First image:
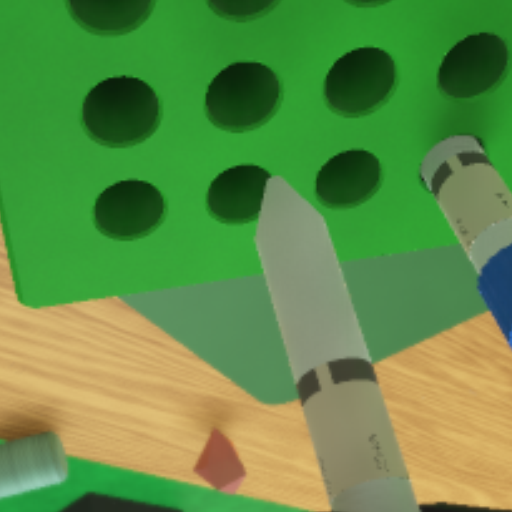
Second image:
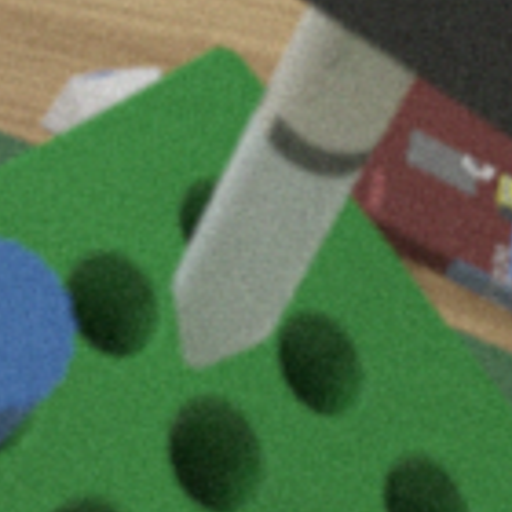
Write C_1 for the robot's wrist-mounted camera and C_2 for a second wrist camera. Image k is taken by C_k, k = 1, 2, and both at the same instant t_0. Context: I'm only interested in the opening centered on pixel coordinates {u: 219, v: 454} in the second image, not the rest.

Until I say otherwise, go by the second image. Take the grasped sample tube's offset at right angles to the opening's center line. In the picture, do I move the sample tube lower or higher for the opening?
Move it lower in the picture.

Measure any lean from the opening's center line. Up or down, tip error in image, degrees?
Down 13°

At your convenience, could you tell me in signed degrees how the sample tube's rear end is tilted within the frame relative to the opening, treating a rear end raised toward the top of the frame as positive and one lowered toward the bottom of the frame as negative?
+13°

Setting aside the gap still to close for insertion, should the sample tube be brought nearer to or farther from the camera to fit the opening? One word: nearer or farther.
farther

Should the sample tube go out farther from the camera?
Yes
